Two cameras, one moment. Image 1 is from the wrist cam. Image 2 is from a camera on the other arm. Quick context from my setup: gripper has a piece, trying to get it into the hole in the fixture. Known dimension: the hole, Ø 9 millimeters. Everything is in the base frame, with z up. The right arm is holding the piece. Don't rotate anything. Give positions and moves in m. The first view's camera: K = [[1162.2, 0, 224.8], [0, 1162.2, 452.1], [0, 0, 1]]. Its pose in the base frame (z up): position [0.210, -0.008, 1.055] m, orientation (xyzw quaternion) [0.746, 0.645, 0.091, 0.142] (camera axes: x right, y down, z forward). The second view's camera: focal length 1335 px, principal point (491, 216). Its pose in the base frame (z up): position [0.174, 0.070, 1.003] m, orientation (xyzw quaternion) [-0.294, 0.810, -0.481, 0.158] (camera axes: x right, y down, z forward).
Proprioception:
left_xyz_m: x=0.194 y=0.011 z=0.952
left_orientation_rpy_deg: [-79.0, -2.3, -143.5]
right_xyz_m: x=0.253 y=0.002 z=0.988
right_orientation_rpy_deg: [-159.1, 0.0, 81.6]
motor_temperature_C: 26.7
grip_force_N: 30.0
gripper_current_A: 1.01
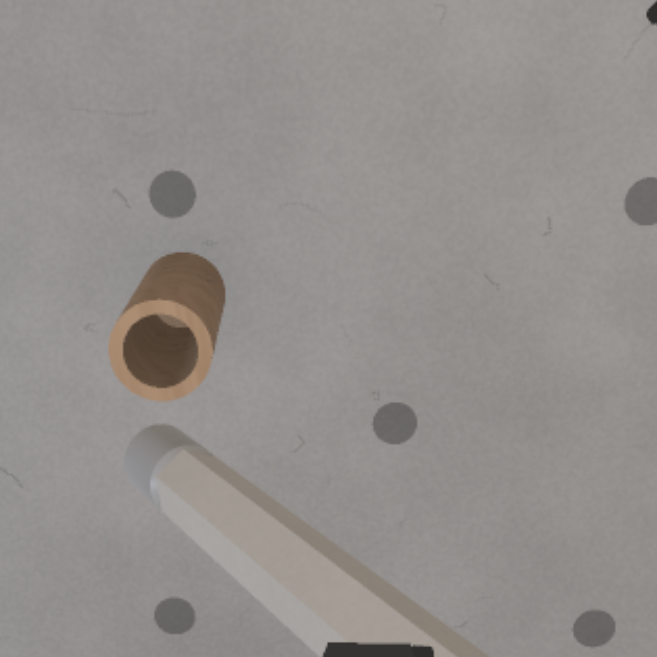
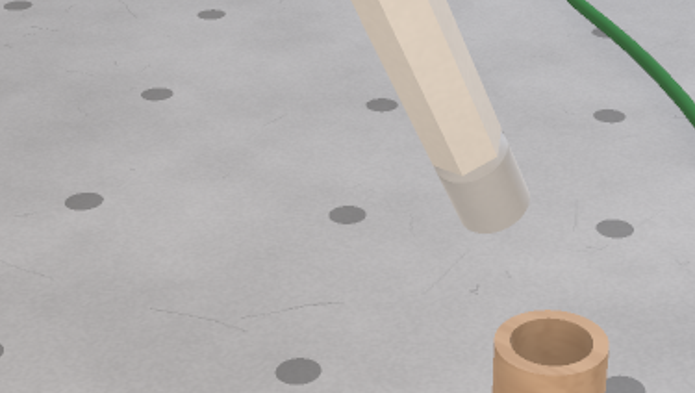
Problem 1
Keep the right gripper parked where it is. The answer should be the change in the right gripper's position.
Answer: x=0.000 y=0.000 z=0.000
